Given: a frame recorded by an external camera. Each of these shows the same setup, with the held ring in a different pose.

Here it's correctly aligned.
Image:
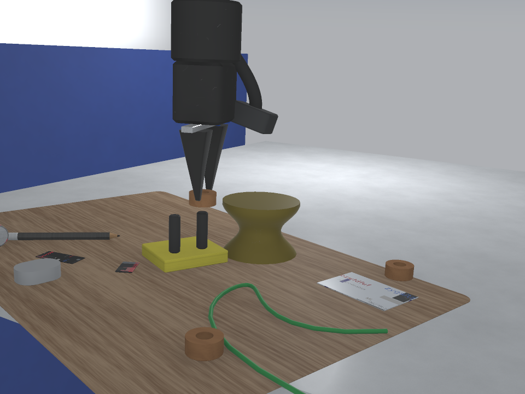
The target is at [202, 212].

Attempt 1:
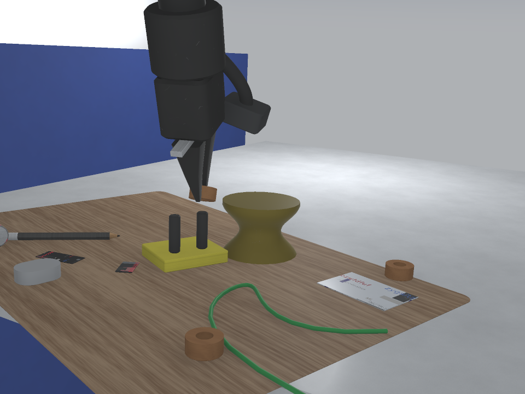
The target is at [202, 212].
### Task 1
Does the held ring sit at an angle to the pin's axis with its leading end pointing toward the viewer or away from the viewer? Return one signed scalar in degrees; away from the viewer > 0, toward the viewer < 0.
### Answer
-20

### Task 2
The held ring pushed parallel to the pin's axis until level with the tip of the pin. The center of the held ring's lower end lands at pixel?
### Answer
[201, 210]

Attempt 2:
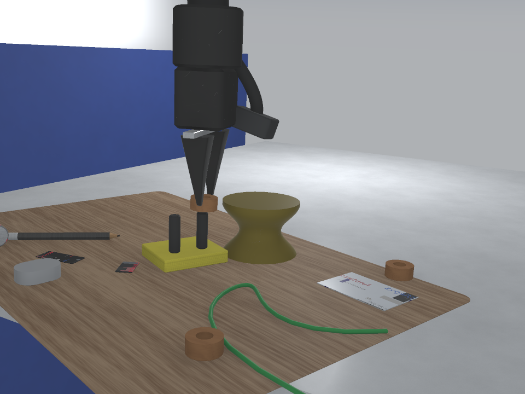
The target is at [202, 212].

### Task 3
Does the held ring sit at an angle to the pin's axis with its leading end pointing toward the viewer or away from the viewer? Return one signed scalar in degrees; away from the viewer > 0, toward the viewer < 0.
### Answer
0

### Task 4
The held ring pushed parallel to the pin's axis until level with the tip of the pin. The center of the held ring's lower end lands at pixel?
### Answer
[203, 211]

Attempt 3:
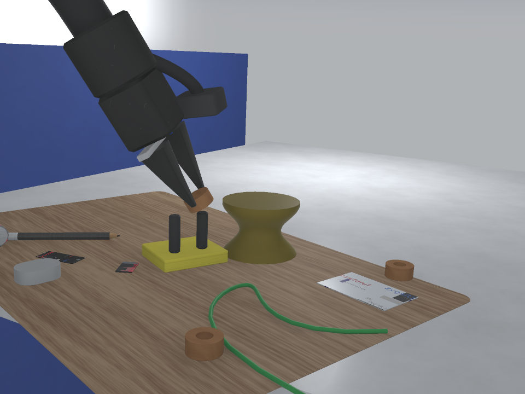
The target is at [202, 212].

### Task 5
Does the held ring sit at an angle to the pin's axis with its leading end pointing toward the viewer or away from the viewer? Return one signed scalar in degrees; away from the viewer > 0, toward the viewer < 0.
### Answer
6

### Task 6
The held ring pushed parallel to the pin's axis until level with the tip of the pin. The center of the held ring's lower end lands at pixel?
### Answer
[201, 212]

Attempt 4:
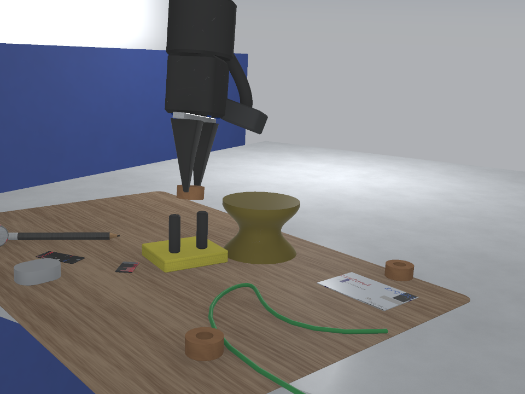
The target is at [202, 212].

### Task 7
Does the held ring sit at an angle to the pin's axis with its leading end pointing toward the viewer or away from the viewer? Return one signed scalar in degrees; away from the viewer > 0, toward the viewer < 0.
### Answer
-8

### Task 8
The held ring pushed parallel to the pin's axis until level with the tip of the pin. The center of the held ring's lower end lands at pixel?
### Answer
[189, 210]

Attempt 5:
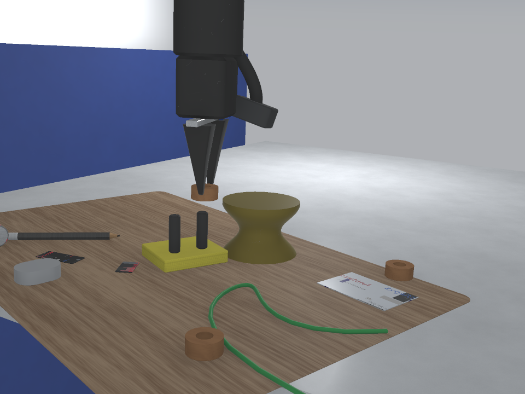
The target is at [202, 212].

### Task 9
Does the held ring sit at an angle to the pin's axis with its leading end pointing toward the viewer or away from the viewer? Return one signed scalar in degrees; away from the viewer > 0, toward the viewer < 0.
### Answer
0

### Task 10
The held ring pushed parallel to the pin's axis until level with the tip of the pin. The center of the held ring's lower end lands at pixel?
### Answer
[204, 210]

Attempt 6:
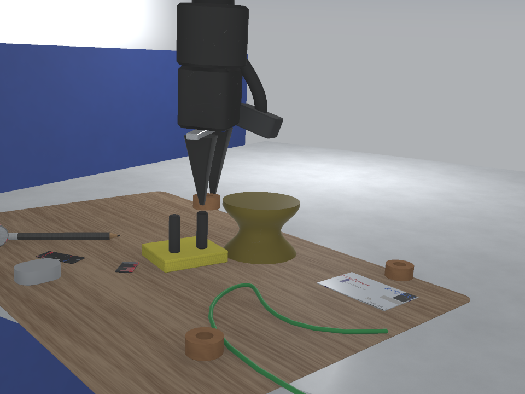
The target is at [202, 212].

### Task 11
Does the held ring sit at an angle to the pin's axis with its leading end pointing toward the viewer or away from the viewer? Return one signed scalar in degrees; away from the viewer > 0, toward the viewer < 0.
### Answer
-3

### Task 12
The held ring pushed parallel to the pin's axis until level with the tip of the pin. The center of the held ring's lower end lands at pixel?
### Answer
[206, 212]

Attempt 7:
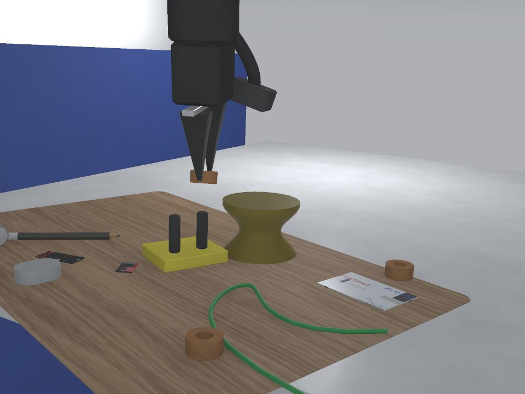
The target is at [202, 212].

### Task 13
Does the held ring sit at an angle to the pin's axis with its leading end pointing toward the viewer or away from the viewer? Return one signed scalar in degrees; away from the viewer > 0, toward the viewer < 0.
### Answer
-11

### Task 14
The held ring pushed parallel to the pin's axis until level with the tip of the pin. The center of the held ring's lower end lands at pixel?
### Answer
[202, 210]
